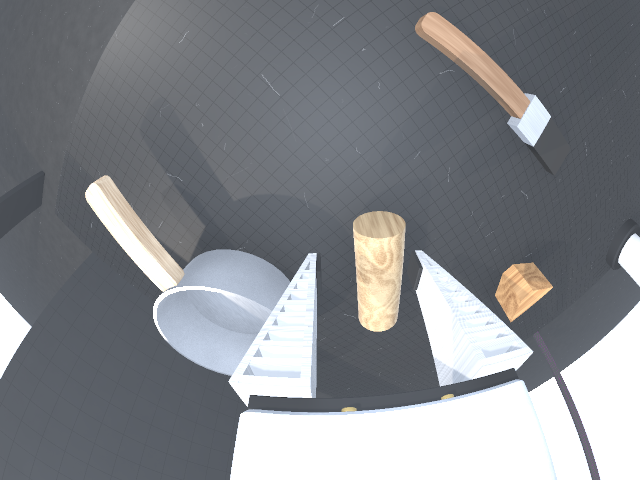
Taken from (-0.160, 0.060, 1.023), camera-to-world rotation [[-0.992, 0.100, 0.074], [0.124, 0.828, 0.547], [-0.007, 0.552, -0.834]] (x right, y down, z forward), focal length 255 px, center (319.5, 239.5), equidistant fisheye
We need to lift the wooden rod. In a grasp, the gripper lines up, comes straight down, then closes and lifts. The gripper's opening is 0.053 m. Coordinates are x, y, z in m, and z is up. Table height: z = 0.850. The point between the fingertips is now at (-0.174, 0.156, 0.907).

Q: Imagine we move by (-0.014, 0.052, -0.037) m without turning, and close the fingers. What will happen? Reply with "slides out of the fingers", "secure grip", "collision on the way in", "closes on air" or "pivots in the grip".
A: secure grip
